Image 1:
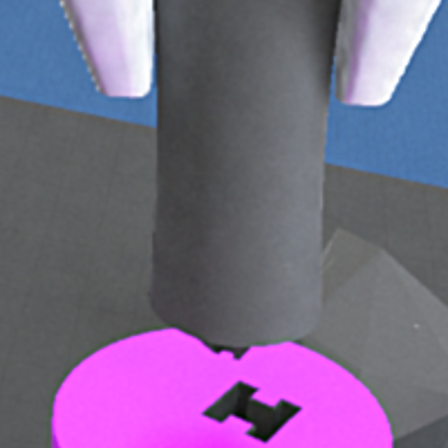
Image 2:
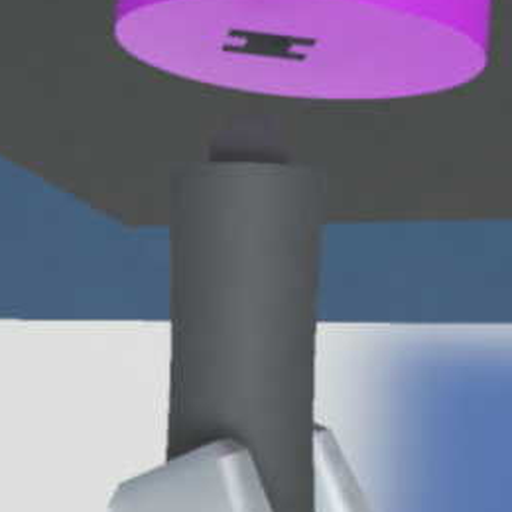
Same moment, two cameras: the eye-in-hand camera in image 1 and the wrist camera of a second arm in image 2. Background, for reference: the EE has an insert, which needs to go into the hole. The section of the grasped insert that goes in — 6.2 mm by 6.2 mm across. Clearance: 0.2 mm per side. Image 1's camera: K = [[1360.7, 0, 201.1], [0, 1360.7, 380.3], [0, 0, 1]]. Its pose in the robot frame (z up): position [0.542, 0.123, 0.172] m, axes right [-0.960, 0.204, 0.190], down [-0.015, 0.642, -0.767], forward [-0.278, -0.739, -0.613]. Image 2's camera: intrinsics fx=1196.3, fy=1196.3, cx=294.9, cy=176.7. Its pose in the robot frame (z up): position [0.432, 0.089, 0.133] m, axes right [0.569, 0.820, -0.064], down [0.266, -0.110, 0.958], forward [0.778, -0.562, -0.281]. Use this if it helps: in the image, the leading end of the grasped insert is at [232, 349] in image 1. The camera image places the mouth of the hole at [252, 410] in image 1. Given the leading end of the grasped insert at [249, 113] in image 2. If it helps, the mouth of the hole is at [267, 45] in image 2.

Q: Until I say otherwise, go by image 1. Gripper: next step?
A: Tilt the insert's back end 4° right and 2° farther from the camera, pivoting on its tip. Twist it 6° clockwise, as seen from its back end. Shift the insert 2.5 mm right and 2.0 mm closer to the camera. Then slide it straight in.
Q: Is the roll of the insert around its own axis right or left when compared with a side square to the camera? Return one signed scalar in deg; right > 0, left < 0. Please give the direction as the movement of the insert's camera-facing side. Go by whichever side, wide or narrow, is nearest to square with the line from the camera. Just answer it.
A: -24
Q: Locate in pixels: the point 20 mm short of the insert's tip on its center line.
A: [239, 149]
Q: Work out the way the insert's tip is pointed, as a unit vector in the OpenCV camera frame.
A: [-0.02, 0.80, 0.60]
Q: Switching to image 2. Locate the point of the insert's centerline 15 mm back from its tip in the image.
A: [244, 295]
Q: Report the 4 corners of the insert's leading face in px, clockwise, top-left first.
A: [233, 110], [266, 111], [265, 116], [233, 115]
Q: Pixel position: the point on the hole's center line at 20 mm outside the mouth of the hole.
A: [246, 292]
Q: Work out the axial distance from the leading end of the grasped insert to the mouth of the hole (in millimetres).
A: 5.1
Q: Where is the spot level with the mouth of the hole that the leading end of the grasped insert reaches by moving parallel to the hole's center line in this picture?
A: [255, 54]
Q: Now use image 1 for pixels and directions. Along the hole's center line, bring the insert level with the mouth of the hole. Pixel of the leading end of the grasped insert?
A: [226, 394]
